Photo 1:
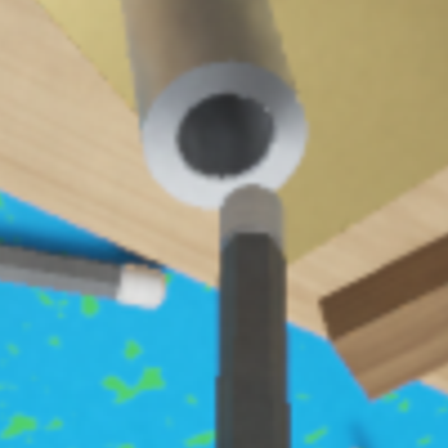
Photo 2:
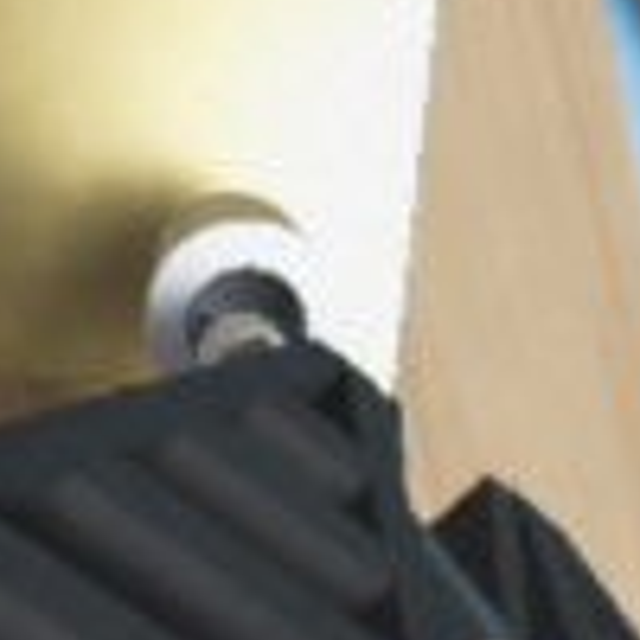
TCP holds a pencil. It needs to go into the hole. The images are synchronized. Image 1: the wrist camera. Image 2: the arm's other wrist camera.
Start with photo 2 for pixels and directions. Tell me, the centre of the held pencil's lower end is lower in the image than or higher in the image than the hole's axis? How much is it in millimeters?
Higher, 0.1 mm
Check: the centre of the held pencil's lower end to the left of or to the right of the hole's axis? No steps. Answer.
Left
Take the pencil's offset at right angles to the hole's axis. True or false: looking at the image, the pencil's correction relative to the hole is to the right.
True
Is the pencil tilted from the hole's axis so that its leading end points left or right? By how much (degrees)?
Can't tell exactly from this view: somewhere between 22.0 deg left and 8.0 deg right. I'd look again from closer, or from another side.
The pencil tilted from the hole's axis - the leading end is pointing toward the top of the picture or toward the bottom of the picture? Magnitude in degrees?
Unclear from this view: somewhere between 26.0 deg up and 5.0 deg down. A closer look or another angle would help.
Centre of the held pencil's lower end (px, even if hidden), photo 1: (251, 205)
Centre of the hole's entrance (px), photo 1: (225, 139)
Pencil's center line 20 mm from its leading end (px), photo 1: (252, 329)
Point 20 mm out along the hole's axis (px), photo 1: (249, 244)
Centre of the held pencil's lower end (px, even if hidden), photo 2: (238, 350)
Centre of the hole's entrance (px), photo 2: (248, 327)
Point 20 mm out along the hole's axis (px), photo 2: (257, 361)
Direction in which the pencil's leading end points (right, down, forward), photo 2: [-0.24, -0.32, 0.92]
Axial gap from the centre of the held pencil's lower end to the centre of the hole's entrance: 14.4 mm
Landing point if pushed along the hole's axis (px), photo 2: (234, 326)
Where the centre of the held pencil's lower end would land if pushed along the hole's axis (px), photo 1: (234, 132)
